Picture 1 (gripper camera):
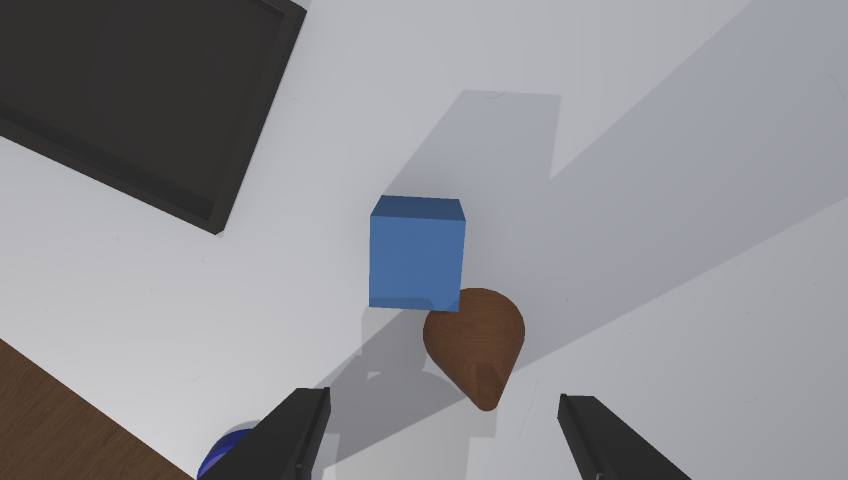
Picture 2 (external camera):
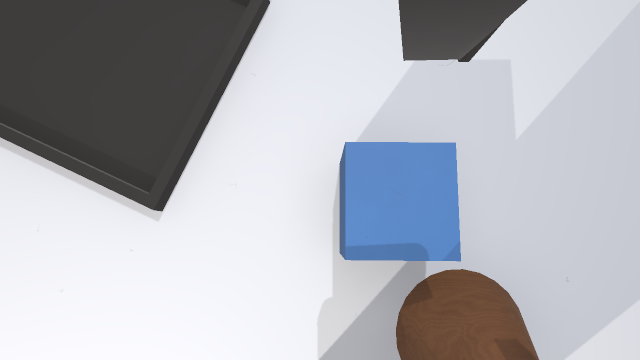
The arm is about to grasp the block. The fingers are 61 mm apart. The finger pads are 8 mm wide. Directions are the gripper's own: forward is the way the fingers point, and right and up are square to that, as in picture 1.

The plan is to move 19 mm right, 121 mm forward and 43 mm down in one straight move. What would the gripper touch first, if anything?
Nothing

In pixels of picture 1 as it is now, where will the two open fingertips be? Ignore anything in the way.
(415, 322) and (521, 325)

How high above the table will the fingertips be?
66 mm
